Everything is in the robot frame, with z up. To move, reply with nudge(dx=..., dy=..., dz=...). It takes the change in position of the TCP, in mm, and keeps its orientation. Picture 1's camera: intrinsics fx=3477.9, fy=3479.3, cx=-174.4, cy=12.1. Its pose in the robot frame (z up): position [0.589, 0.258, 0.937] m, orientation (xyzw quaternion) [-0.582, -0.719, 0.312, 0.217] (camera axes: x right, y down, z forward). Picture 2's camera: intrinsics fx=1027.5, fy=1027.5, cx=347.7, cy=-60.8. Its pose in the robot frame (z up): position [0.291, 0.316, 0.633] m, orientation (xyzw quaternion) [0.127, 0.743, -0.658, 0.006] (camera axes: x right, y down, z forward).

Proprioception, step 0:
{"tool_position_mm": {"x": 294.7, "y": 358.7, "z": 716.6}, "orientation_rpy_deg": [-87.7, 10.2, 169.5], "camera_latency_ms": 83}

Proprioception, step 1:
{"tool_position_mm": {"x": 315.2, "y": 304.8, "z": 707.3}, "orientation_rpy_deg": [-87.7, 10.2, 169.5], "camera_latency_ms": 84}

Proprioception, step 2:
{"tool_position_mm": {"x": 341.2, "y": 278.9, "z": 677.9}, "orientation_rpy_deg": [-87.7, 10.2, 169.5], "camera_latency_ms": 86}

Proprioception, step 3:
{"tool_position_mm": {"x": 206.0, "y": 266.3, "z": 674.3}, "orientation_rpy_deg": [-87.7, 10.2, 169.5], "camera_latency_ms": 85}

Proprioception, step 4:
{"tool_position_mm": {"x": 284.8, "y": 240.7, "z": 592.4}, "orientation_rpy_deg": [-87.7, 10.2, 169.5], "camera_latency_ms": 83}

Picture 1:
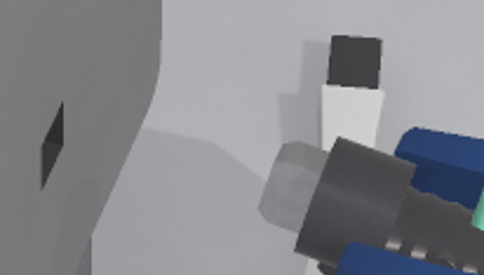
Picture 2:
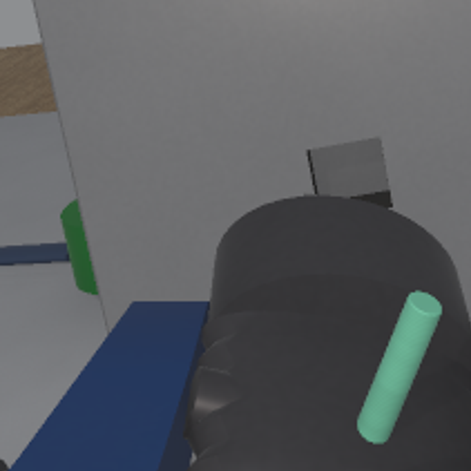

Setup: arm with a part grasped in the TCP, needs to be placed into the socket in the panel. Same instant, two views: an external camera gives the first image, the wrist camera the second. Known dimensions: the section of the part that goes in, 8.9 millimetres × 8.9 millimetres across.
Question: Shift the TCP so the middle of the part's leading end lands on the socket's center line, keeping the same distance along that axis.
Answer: nudge(dx=-1.2, dy=0.2, dz=-6.5)
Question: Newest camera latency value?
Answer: 83 ms
